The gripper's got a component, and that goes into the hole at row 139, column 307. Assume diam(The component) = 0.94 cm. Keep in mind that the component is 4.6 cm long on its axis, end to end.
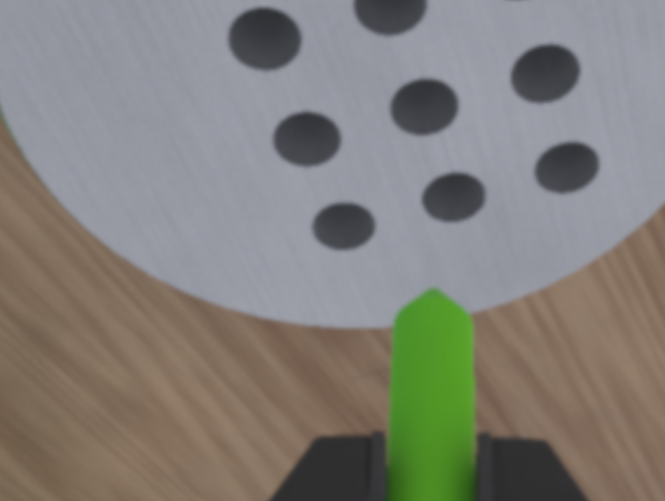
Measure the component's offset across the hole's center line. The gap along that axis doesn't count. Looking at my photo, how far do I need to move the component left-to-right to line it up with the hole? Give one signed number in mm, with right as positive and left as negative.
-14.7 mm
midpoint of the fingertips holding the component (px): (430, 458)
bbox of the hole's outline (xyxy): [272, 111, 341, 166]
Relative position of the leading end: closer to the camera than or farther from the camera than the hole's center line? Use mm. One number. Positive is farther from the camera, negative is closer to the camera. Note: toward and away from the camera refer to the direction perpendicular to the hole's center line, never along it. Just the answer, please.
-4.4
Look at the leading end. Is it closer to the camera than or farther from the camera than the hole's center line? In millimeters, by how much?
closer, 4.4 mm
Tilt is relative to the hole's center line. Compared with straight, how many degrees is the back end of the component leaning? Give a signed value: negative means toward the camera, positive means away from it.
-2°
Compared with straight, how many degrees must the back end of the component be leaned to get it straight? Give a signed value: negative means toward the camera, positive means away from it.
+2°
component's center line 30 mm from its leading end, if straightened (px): (458, 492)
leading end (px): (433, 294)
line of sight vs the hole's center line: 38 deg
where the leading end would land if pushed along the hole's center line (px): (409, 105)
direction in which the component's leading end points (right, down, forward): [0.02, -0.75, 0.66]
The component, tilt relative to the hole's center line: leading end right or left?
right
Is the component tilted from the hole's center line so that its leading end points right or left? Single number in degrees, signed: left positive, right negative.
-6
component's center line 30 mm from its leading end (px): (430, 487)
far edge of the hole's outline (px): (310, 166)
